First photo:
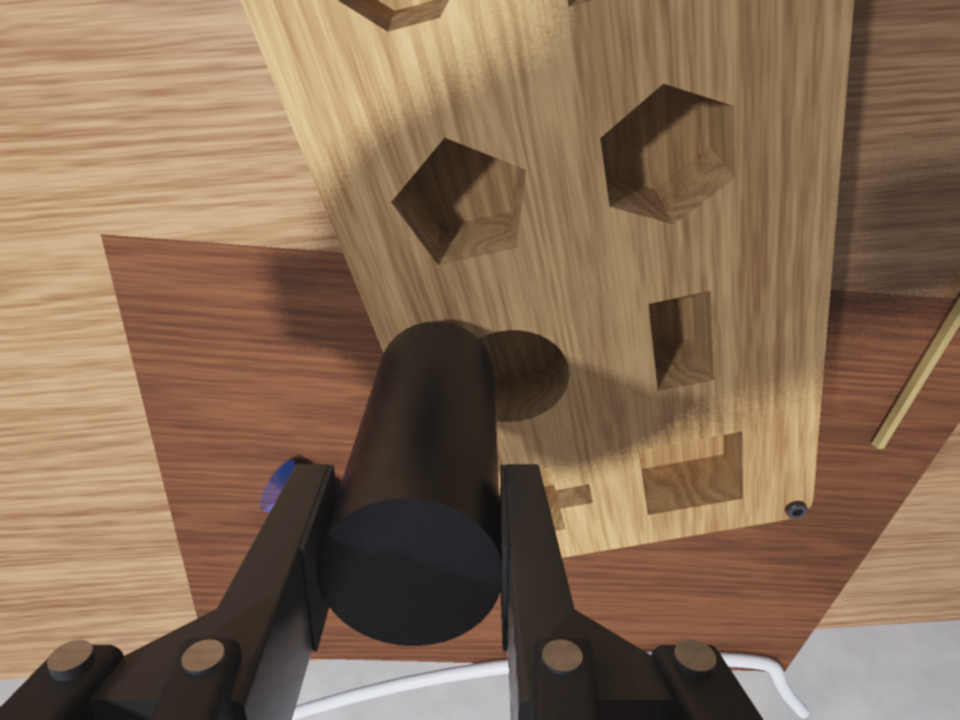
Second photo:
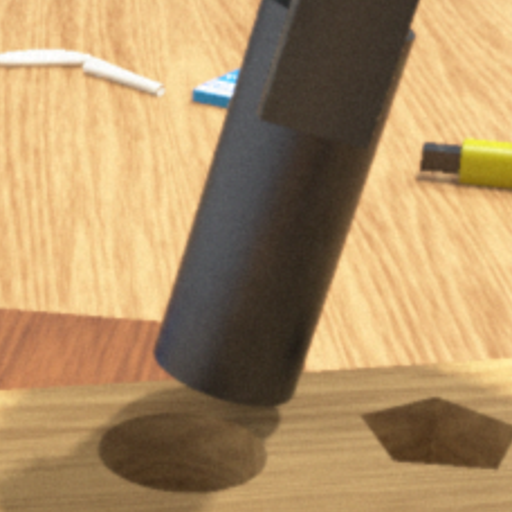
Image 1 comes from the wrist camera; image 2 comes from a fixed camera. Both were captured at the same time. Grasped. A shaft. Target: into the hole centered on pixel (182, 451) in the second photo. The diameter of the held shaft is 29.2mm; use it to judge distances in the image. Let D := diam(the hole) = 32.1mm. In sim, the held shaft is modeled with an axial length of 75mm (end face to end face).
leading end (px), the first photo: (436, 375)
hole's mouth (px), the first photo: (510, 378)
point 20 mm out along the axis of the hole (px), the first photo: (515, 429)
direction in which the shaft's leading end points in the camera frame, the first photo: [0.00, -0.40, 0.92]
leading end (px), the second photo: (223, 370)
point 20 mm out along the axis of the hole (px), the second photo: (187, 354)
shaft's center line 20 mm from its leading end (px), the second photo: (253, 279)
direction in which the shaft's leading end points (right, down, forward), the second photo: [-0.26, 0.91, 0.33]
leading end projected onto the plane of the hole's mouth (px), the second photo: (221, 406)
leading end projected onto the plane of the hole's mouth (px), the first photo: (437, 356)
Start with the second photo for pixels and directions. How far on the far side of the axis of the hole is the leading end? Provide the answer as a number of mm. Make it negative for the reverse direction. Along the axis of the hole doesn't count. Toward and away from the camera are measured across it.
19.8
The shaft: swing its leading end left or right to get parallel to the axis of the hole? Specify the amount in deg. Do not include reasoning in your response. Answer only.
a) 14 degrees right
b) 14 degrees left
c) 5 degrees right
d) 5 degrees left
a
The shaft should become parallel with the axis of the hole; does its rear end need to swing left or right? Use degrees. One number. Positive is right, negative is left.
-14
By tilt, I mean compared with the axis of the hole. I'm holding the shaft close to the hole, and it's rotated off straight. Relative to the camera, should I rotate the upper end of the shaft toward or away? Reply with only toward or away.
toward
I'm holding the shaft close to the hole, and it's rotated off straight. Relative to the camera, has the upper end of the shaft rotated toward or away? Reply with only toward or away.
away
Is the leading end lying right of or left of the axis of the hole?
right
